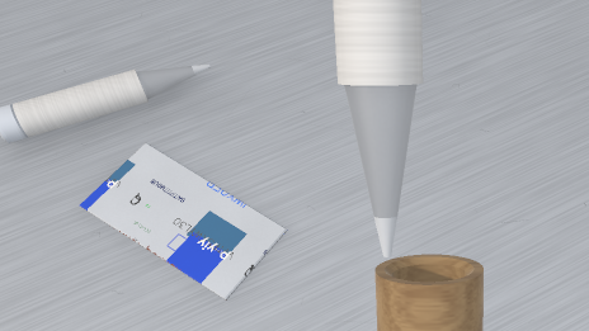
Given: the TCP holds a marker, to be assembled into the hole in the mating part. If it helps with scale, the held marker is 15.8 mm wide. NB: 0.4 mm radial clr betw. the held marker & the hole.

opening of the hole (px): (429, 268)
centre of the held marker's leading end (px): (387, 256)
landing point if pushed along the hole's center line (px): (388, 282)
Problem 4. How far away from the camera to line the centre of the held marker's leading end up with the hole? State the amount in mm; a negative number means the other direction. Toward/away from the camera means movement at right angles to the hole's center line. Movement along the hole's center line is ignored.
9
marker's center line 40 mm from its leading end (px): (379, 45)
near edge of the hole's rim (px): (430, 279)
